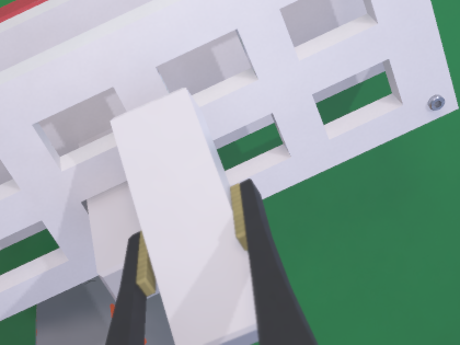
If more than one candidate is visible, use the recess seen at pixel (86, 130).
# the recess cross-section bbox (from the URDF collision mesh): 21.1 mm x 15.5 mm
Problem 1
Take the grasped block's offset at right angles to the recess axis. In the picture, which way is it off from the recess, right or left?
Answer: right
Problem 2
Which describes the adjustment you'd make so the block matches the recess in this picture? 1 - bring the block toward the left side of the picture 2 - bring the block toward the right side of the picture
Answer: 1
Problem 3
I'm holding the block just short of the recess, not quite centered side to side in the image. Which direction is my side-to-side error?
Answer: Rightward.
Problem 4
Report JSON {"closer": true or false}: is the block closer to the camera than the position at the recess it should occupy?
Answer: {"closer": true}
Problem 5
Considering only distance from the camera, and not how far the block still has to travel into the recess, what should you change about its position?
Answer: Move it farther from the camera
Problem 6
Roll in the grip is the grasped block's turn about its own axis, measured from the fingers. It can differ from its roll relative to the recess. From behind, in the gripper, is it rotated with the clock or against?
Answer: with
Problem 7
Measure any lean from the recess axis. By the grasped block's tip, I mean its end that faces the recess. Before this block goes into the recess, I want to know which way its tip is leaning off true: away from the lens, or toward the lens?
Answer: Toward the lens
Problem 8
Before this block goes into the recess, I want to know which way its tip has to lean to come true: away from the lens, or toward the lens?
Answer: Away from the lens
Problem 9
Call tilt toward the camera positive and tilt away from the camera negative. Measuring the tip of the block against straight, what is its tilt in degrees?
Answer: +28°
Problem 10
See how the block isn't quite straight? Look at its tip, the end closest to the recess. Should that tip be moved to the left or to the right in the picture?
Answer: Right
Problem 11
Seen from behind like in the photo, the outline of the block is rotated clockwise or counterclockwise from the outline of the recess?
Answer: counterclockwise
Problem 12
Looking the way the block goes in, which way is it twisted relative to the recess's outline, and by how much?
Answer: Counterclockwise, 3°
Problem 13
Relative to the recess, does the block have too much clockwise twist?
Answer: No.
